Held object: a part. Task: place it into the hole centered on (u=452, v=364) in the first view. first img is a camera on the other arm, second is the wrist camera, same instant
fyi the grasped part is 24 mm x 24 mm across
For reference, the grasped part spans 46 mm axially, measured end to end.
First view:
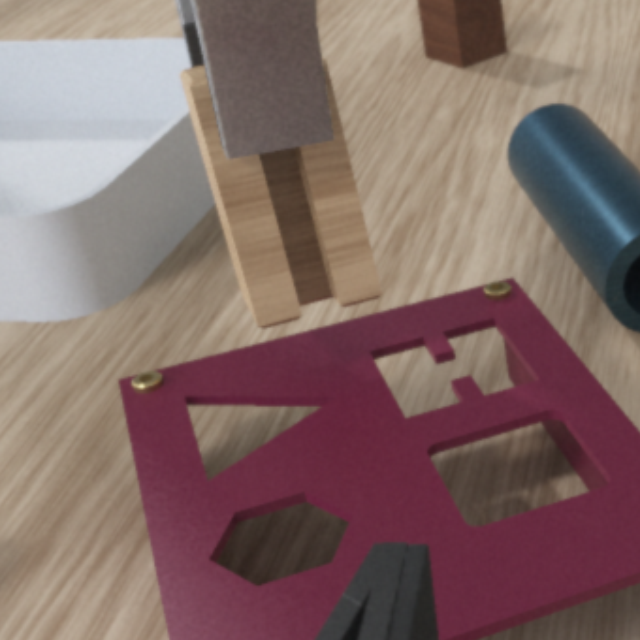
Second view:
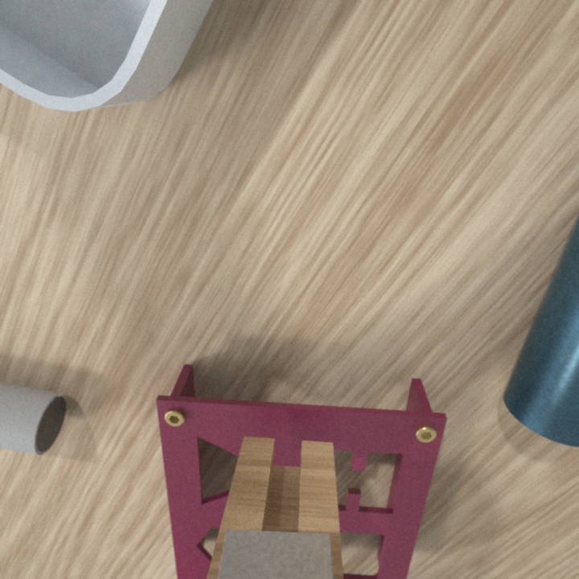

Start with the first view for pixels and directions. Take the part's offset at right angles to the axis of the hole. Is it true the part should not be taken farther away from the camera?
Yes

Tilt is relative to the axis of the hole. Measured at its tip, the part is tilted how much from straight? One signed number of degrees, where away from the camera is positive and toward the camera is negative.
-11.2°

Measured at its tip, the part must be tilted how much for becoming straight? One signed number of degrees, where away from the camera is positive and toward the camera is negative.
+11.2°

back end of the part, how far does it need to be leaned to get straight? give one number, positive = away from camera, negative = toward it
-11.2°

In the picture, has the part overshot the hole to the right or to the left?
It has overshot to the left.

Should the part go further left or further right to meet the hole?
right

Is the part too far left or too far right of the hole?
left

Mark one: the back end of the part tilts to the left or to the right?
left
